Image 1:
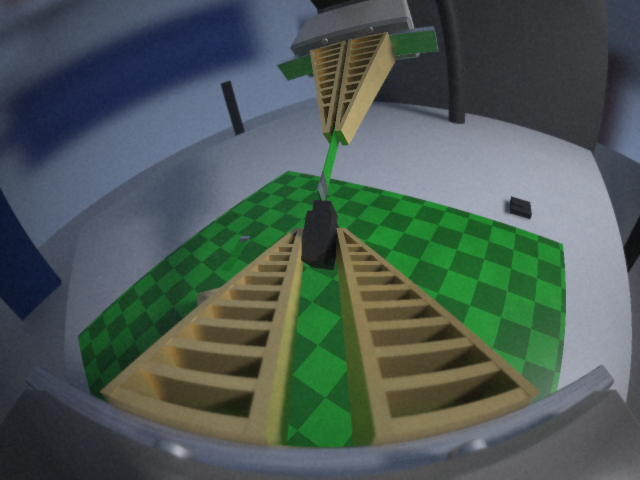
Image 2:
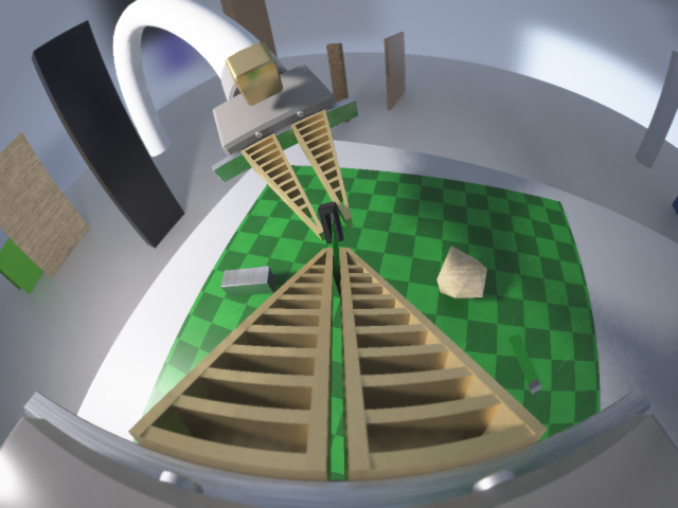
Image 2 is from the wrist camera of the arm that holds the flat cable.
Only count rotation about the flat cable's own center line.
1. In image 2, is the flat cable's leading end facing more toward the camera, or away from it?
away

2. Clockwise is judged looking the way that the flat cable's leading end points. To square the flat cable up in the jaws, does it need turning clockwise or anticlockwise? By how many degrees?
clockwise, 13.3 deg
